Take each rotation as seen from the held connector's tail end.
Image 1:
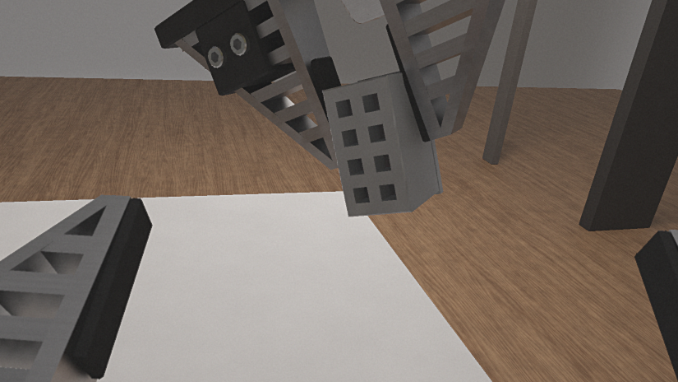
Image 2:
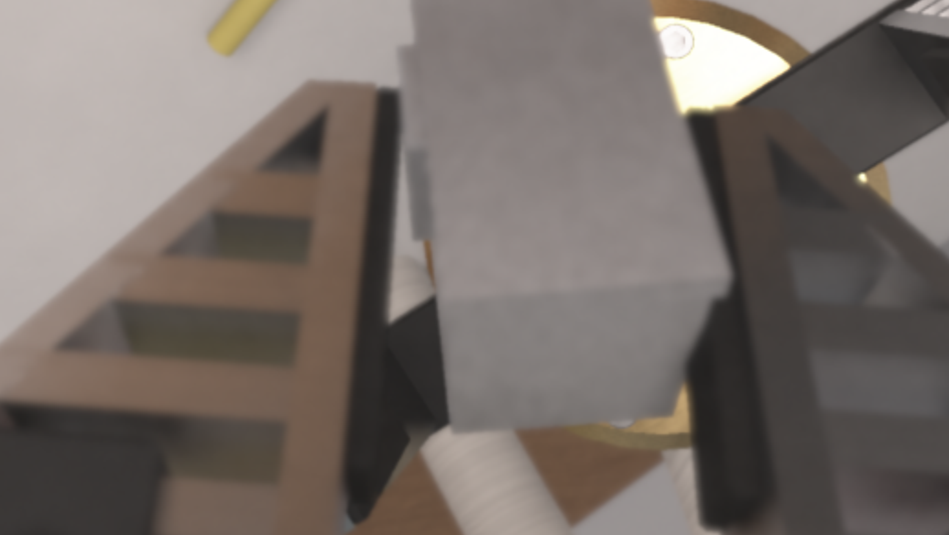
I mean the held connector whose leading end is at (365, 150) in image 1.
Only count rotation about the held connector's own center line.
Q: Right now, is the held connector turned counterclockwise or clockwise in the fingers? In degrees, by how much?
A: 8° counterclockwise

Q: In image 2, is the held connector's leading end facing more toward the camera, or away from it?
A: away

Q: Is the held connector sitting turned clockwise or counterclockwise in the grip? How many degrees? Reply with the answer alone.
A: 8° counterclockwise
